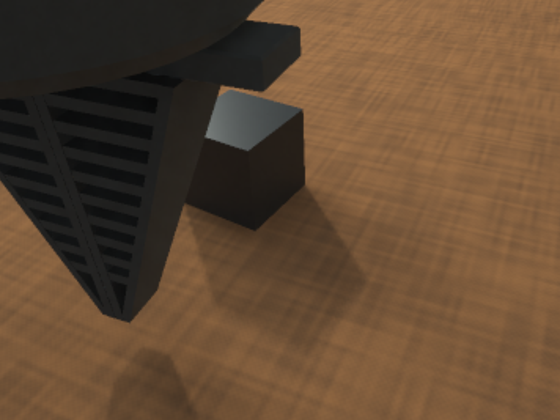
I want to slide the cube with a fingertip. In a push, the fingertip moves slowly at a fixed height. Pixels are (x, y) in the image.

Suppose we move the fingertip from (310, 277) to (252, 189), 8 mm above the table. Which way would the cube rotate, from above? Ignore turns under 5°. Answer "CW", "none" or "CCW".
CW
